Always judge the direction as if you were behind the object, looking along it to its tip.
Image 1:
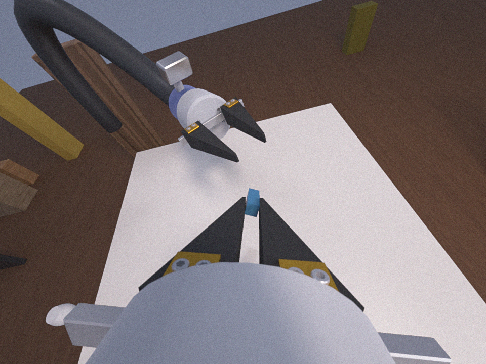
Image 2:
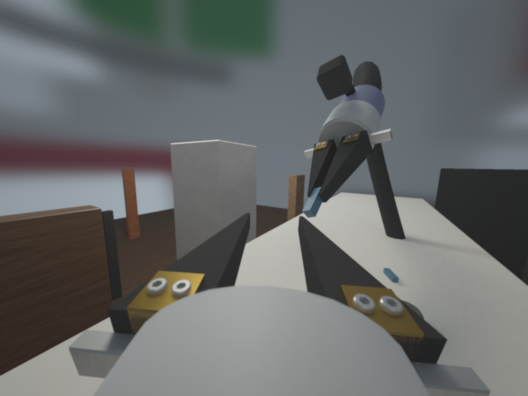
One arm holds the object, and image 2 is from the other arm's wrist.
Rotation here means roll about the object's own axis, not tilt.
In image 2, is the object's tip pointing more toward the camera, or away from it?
toward
